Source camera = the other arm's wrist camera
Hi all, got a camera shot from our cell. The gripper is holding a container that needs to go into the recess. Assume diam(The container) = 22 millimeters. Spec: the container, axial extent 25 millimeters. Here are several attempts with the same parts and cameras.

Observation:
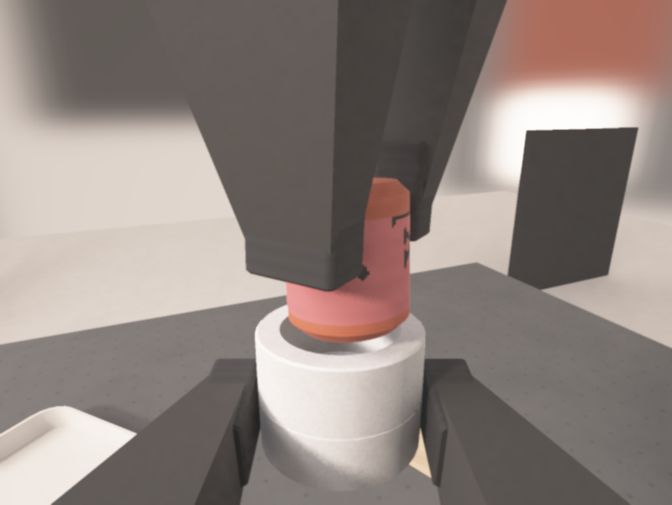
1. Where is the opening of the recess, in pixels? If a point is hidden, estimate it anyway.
[340, 325]
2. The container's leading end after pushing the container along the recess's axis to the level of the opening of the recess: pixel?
[349, 336]
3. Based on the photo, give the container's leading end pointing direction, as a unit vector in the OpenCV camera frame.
[0.04, 0.97, 0.24]

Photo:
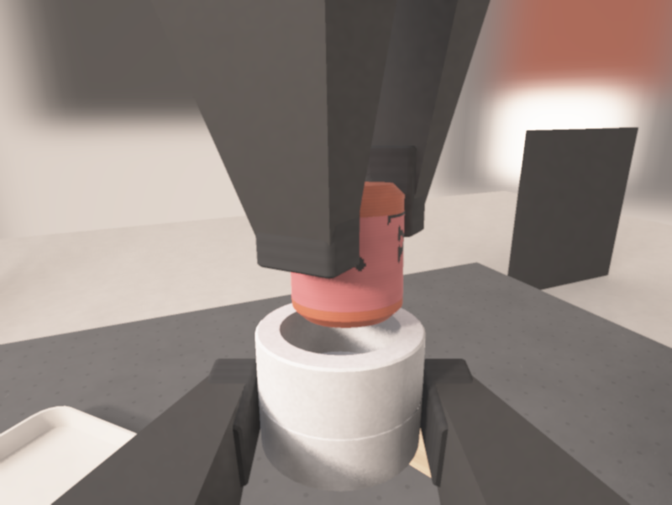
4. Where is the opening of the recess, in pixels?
[340, 325]
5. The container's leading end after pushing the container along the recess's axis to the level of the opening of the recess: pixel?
[347, 320]
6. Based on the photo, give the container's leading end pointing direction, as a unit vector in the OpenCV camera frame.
[0.02, 0.98, 0.21]

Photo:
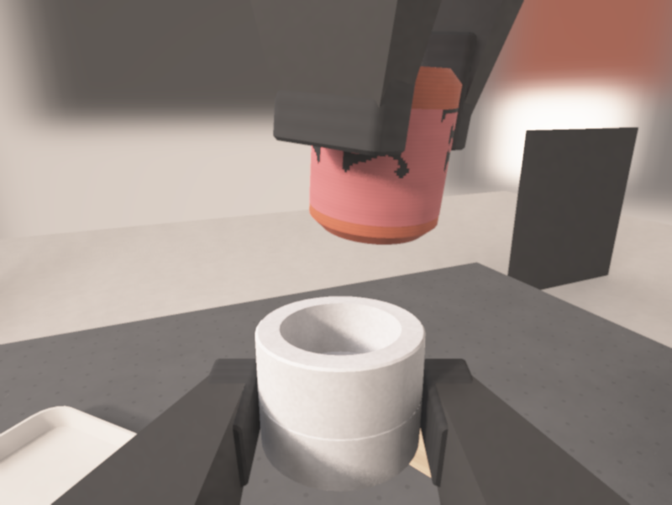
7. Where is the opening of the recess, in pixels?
[340, 325]
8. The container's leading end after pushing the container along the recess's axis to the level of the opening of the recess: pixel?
[369, 335]
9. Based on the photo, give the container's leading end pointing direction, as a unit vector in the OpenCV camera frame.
[-0.07, 0.90, 0.42]

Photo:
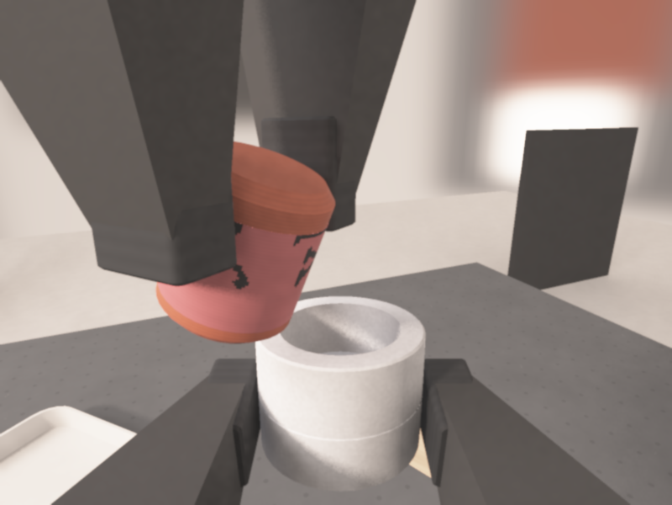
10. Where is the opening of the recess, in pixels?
[340, 325]
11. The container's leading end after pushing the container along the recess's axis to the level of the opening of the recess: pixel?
[228, 352]
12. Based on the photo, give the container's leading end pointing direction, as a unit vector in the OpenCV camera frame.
[-0.35, 0.85, 0.40]
